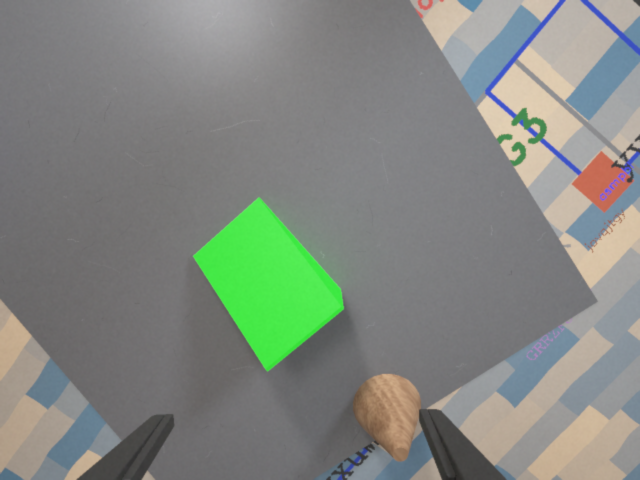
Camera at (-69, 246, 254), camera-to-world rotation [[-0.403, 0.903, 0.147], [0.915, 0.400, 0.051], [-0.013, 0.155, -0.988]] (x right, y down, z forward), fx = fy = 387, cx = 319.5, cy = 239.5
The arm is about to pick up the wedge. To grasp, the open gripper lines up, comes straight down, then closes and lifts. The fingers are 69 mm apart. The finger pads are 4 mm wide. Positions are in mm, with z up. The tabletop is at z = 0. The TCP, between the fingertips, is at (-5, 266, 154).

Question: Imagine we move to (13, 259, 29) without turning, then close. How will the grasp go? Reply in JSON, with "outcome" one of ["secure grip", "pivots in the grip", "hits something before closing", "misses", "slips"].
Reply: {"outcome": "slips"}

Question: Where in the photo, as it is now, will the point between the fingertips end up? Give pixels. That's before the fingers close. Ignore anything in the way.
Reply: (289, 312)
